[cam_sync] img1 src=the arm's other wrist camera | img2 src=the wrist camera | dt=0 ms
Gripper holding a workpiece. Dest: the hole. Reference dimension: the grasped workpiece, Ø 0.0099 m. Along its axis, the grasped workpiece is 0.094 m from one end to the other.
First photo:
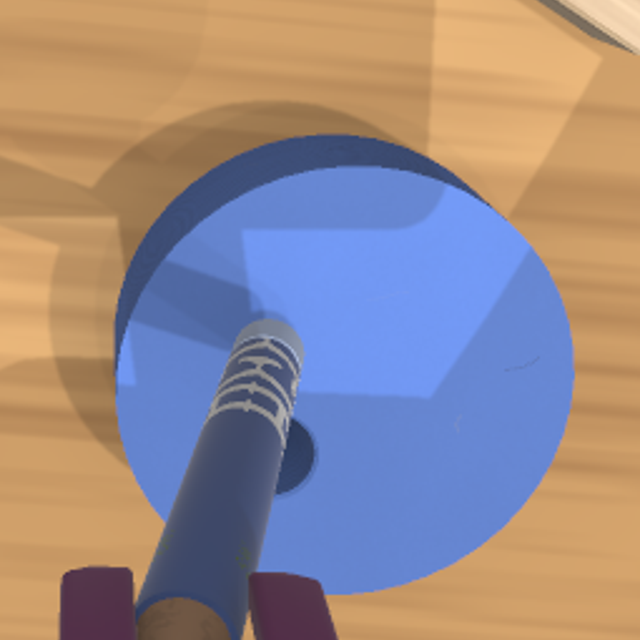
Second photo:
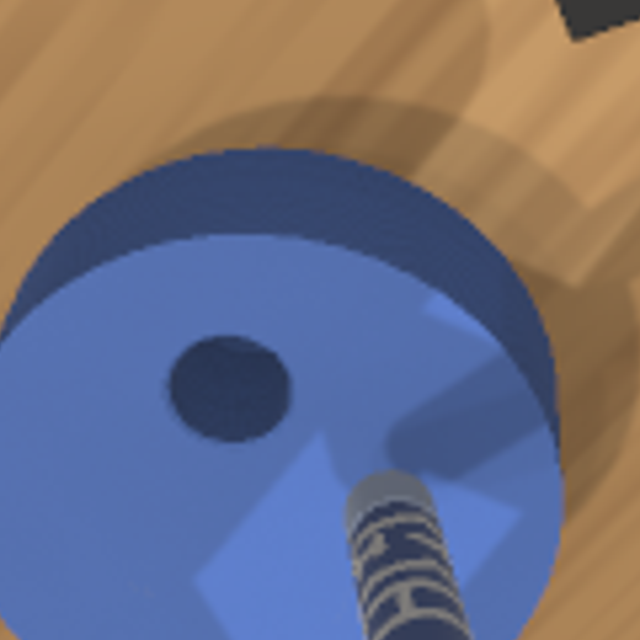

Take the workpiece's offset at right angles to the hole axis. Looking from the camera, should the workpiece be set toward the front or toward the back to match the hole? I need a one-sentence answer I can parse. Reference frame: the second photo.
It should be set toward the front.

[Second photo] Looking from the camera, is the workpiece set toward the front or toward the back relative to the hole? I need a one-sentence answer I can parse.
It is set toward the back.

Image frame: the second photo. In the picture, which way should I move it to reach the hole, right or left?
left

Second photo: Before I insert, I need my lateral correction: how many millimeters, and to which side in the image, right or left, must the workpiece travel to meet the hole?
18.8 mm, left

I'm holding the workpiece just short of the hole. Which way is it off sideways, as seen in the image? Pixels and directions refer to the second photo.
Right.

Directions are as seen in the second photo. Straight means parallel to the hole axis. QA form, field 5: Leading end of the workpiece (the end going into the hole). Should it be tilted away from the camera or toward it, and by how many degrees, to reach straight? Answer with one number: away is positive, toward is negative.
-10.6°

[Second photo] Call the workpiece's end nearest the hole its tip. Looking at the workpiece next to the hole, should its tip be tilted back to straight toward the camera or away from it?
Its tip should be tilted back toward the camera.

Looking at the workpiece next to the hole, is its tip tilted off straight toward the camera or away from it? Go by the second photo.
Its tip is tilted off away from the camera.

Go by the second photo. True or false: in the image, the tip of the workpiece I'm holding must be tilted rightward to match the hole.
True

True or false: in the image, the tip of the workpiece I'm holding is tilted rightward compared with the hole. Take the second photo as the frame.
False
